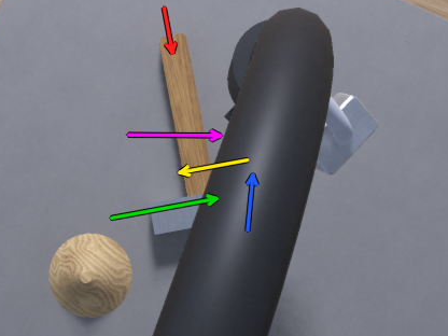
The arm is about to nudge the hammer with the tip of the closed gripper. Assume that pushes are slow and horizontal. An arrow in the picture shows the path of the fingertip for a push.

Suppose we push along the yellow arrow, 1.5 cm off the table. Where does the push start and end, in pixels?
From [247, 160] to [180, 172]

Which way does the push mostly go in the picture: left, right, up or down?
left

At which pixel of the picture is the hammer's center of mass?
[199, 202]

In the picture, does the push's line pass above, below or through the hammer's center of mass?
Above it

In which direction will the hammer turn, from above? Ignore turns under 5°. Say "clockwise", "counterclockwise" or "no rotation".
counterclockwise
